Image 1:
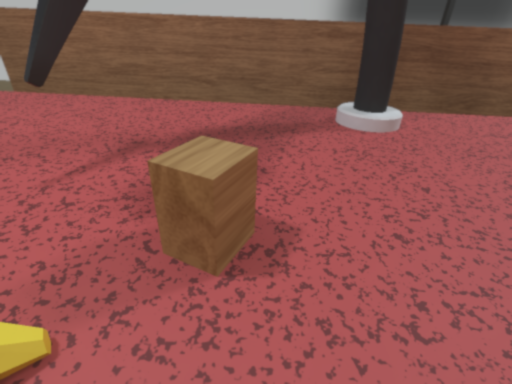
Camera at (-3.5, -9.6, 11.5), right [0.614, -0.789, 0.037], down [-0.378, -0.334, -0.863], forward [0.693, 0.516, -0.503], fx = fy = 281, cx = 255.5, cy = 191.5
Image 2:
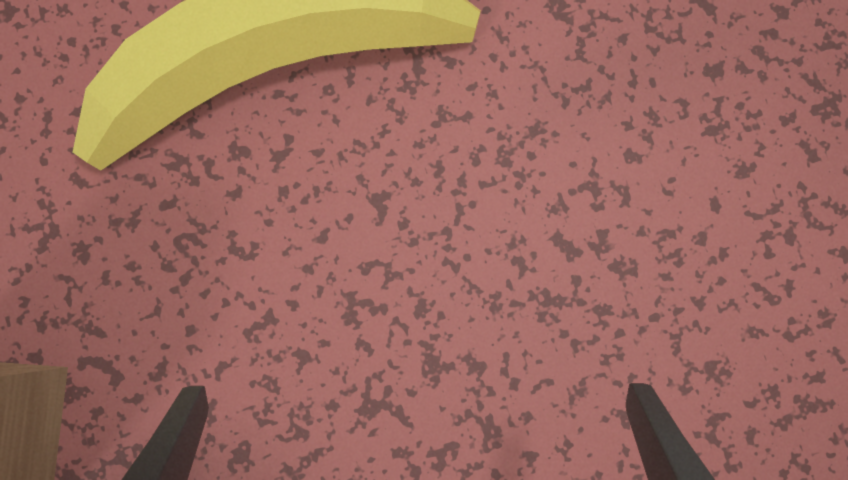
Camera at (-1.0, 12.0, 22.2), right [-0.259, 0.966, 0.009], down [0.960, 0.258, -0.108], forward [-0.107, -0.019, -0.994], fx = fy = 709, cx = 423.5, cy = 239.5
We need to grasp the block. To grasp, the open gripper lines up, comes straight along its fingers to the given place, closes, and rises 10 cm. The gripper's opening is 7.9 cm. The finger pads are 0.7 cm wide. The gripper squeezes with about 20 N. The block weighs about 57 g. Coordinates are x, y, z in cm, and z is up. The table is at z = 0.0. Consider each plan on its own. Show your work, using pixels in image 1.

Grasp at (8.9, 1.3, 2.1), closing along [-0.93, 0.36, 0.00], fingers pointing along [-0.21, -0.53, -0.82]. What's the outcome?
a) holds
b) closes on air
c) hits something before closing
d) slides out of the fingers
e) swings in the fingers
Open fingertips: (178, 204) and (283, 177)
Their height above the table: 2.1 cm
Way in: clear.
The fingers overlap it by 2.0 cm from their tips.
They meet a corner or a slope.
That's too steep for friction to hold.
Answer: d

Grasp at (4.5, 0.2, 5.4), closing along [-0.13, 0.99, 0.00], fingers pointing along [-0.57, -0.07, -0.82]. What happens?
Open fingertips: (138, 153) and (263, 195)
Their height above the table: 5.4 cm
Way in: clear.
The fingers overlap it by 0.8 cm from their tips.
Width at the pads: 3.7 cm
Once gripped, the pads press on it about 5° from head-on.
Weight: about 57 g
Center of mass: (209, 202)
The pads can hold that.
Answer: It's held firmly, and lifts cleanly.

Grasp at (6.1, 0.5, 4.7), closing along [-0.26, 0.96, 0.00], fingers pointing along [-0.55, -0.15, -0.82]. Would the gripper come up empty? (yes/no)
Open fingertips: (154, 157) and (282, 186)
Their height above the table: 4.7 cm
Way in: clear.
The fingers overlap it by 1.6 cm from their tips.
Width at the pads: 3.8 cm
Once gripped, the pads press on it about 5° from head-on.
Weight: about 57 g
Center of mass: (209, 202)
The pads can hold that.
Answer: no

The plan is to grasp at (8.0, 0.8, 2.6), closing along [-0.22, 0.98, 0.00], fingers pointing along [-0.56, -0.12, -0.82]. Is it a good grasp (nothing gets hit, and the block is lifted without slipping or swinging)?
Open fingertips: (182, 176) and (291, 206)
Their height above the table: 2.6 cm
Way in: clear.
The fingers overlap it by 0.3 cm from their tips.
They only catch its edge, so the first finger pushes it aside.
Answer: No

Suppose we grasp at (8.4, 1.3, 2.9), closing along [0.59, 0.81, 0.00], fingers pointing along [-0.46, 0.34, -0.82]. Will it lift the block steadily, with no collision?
Open fingertips: (221, 157) and (246, 216)
Their height above the table: 2.9 cm
Way in: clear.
The fingers overlap it by 2.4 cm from their tips.
They only catch its edge, so the first finger pushes it aside.
Answer: No.
